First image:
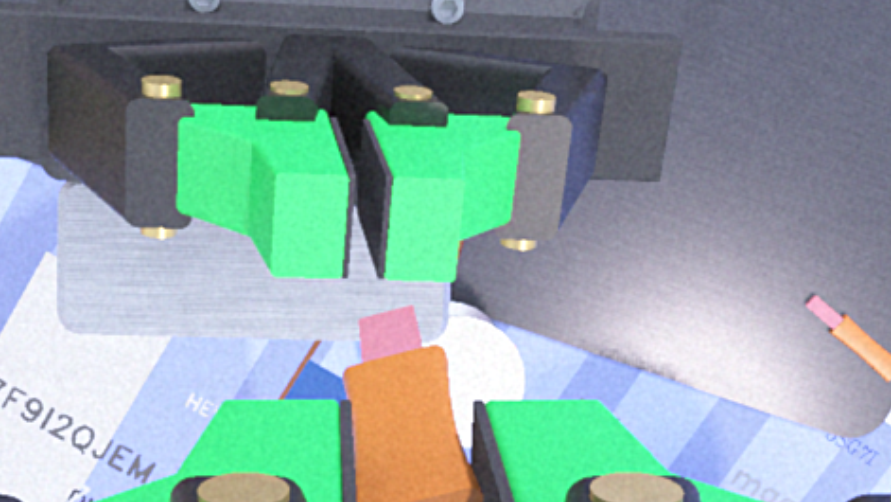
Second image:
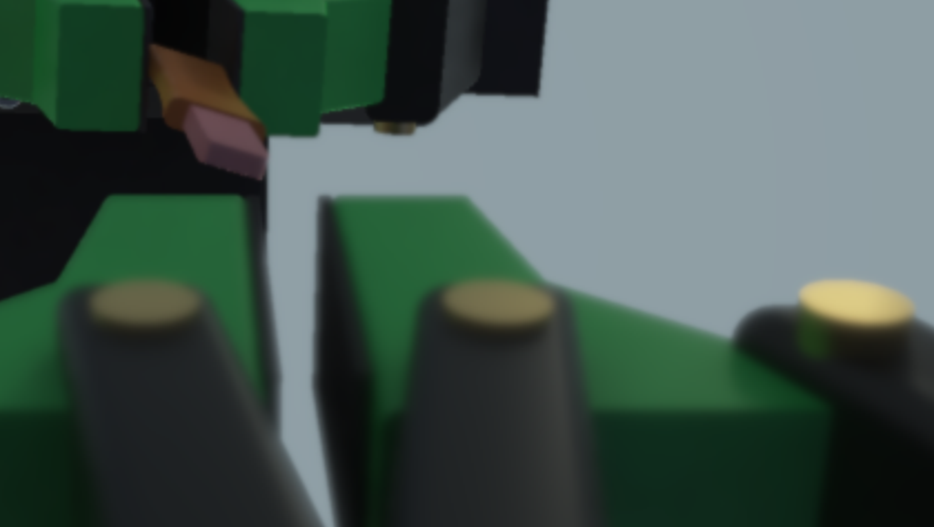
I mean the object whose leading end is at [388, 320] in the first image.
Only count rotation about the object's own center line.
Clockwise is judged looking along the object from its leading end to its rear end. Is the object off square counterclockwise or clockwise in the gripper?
clockwise
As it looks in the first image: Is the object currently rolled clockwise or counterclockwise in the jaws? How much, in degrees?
15 degrees counterclockwise
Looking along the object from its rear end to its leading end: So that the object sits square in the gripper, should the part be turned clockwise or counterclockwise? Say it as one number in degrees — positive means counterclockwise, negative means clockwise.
-15
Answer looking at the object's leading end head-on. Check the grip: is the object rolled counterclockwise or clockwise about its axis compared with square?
clockwise
